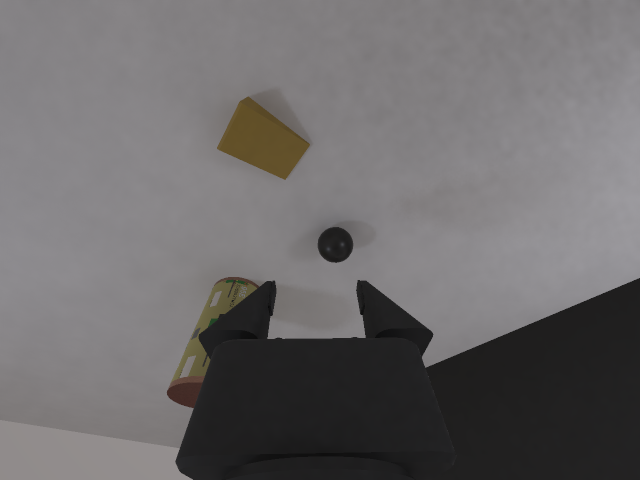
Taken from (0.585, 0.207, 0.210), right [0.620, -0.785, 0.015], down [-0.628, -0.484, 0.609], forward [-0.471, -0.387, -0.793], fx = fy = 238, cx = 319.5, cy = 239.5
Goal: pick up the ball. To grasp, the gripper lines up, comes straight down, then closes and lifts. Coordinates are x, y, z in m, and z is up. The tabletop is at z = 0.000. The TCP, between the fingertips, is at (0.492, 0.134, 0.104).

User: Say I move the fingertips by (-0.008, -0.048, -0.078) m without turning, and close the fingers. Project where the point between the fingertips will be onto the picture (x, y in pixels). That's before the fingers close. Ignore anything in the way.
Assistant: (349, 250)

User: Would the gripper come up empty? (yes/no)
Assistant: yes
